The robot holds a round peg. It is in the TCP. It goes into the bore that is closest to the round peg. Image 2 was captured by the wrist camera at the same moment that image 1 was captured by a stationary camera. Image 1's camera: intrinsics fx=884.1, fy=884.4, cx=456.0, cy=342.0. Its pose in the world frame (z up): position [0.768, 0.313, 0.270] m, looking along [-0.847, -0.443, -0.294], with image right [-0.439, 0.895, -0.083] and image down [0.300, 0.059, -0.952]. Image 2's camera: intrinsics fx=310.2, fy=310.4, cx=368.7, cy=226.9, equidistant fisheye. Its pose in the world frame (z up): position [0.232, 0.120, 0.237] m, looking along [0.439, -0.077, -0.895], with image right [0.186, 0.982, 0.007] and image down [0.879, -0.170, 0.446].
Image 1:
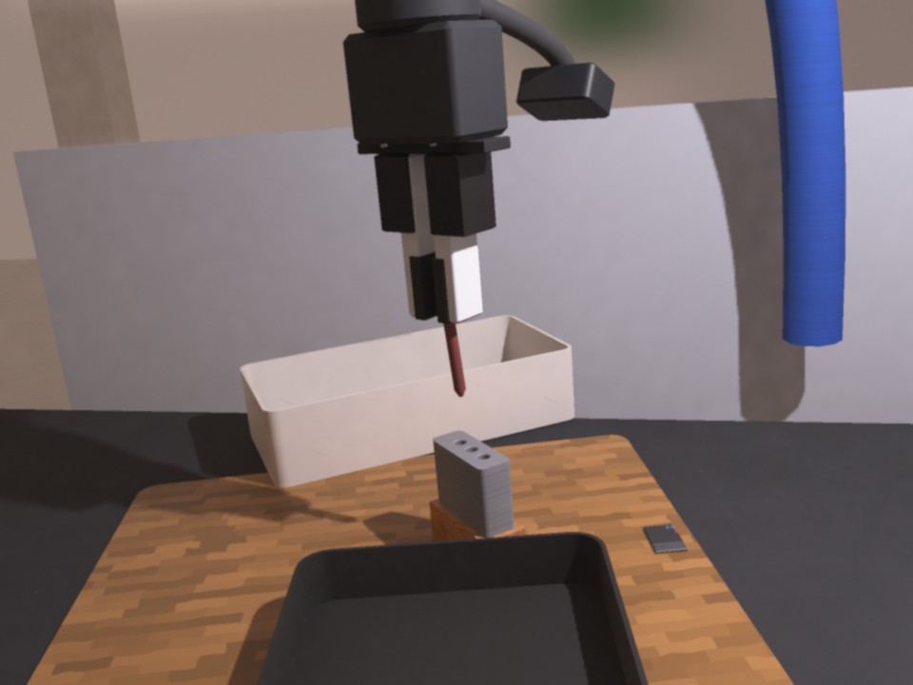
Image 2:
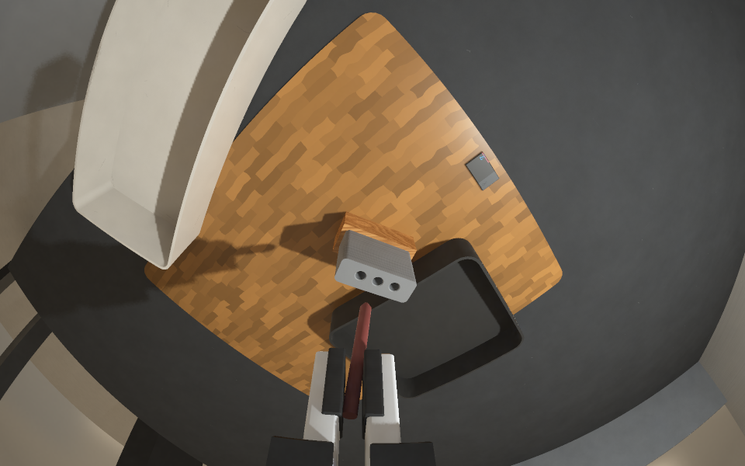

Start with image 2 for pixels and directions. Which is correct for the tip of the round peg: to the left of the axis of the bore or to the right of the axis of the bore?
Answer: right
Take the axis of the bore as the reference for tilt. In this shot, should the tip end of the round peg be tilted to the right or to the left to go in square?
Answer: It should be tilted to the left.
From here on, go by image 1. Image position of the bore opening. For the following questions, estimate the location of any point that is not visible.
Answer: [460, 442]
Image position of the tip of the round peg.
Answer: [461, 396]
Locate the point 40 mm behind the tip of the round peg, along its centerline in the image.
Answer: [450, 328]
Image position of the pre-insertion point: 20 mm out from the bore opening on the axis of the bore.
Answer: [457, 409]
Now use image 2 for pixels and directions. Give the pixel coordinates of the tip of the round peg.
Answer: [366, 303]
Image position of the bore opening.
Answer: [360, 275]
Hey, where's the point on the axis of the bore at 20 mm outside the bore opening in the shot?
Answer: [359, 294]
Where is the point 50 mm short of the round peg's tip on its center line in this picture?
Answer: [356, 369]
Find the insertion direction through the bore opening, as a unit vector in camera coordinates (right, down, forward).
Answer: [-0.01, -0.45, 0.89]
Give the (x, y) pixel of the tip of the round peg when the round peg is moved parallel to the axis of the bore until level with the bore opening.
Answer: [366, 276]
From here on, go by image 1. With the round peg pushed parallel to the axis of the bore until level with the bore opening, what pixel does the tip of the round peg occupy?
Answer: [465, 443]
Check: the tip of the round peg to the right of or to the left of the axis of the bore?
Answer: right
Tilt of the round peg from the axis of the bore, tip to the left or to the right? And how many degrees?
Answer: right, 4.0°
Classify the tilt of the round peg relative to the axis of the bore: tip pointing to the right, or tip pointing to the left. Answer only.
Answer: right
